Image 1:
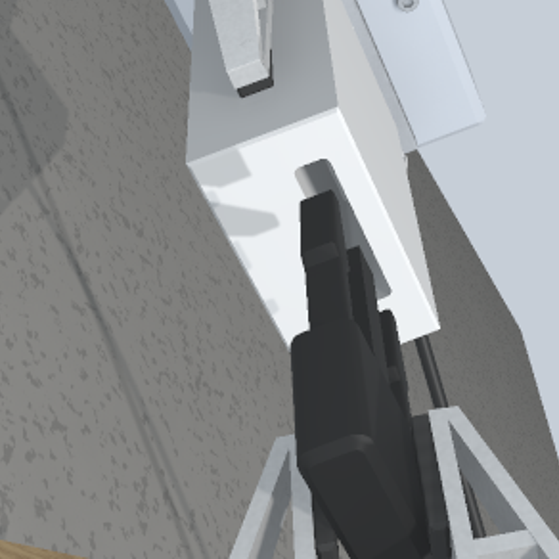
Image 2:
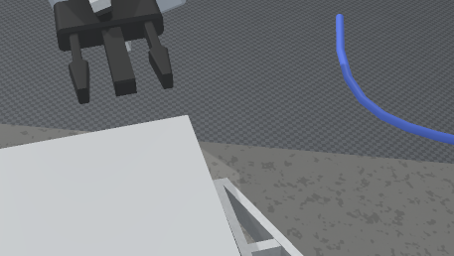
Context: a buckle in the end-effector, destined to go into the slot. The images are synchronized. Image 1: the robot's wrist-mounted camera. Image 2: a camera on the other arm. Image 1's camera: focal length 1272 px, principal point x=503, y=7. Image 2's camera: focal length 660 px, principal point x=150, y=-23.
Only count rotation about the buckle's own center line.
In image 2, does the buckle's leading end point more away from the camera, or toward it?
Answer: toward
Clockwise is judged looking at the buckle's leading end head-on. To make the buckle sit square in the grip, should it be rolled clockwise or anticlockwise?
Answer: anticlockwise
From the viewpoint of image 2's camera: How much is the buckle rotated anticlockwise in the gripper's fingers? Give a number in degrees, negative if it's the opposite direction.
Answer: -14.9
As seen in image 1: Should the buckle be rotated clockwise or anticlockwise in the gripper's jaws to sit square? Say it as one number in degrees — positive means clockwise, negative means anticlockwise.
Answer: 14.9
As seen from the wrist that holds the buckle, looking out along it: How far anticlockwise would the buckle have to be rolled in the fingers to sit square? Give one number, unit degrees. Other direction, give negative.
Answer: -14.9
